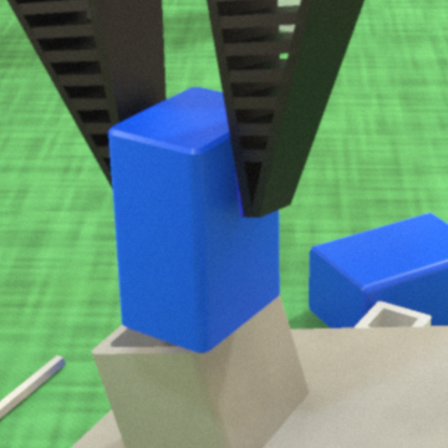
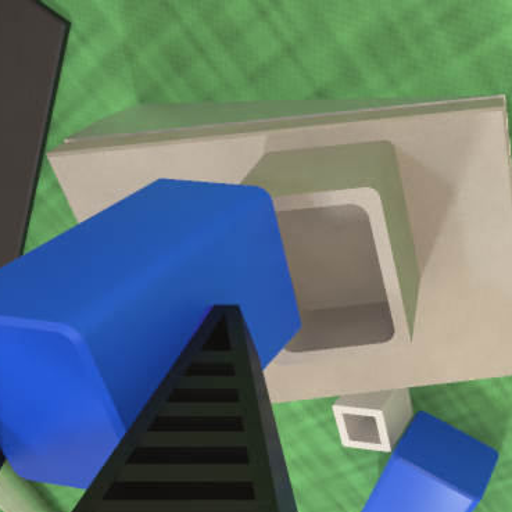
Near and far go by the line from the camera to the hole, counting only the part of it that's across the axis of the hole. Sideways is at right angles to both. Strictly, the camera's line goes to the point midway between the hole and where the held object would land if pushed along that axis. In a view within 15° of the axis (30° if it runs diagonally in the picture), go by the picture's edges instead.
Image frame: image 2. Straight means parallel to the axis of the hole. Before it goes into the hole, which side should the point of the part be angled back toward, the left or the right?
It should be angled back toward the left.

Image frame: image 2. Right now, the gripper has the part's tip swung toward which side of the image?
Right

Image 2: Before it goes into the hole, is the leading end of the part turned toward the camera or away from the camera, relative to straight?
toward

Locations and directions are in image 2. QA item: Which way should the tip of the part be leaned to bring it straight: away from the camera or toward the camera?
The tip should be leaned 11.5° away from the camera.

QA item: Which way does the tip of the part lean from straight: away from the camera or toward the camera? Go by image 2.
The tip leans 11.5° toward the camera.

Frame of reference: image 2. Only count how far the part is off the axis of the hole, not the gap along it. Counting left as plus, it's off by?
19 mm

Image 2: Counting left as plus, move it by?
-19 mm

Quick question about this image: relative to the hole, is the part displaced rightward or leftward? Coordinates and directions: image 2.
It's displaced leftward.

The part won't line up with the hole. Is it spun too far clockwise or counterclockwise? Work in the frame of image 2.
It's spun 4.5° too far clockwise.

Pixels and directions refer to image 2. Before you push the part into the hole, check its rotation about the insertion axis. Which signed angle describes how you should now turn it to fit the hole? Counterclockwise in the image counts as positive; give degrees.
+4.5°

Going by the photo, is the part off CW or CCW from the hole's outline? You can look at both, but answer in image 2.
It's off 4.5° CW.
